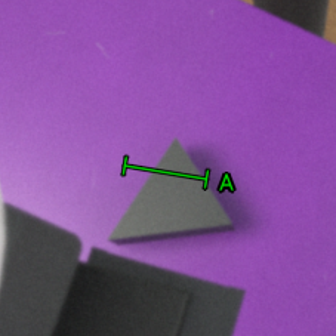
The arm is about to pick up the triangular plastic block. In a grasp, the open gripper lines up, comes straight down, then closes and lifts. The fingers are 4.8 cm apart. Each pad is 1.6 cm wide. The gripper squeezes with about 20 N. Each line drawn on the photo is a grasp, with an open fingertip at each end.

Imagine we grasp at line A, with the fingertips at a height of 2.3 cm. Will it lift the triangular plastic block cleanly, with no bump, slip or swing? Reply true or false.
false
